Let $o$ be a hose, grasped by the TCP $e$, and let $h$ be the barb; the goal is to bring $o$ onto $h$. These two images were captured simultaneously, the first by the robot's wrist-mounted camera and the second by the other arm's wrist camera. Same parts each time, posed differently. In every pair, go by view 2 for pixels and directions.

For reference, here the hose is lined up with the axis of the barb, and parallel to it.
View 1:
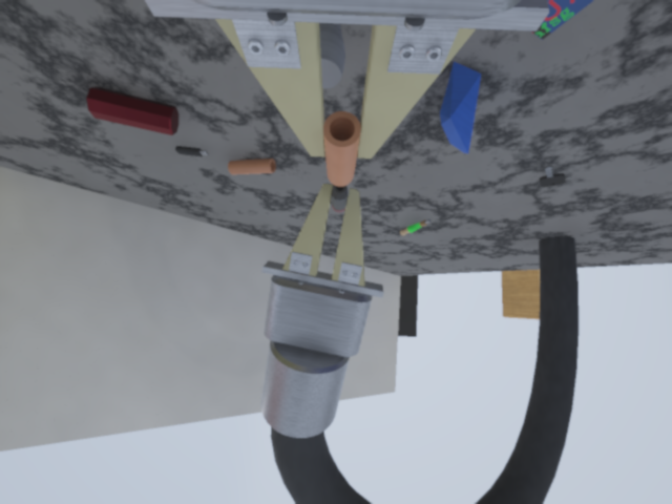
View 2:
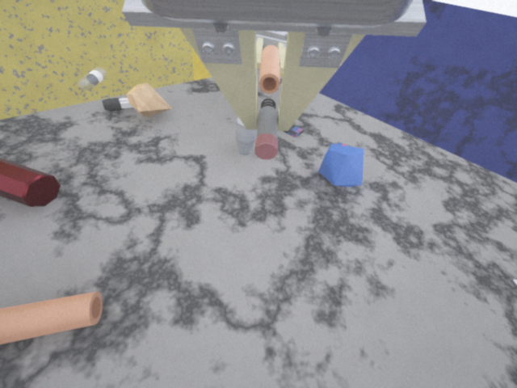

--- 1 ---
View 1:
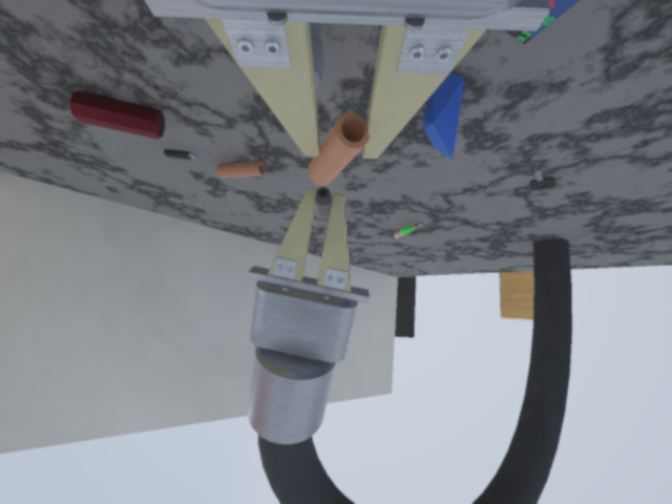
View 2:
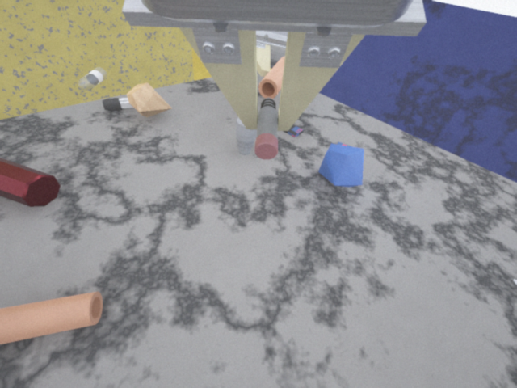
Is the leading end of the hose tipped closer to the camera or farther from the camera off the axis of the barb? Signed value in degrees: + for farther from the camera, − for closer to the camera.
-4
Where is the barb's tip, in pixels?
(268, 103)
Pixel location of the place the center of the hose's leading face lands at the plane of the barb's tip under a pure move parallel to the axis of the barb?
(267, 108)
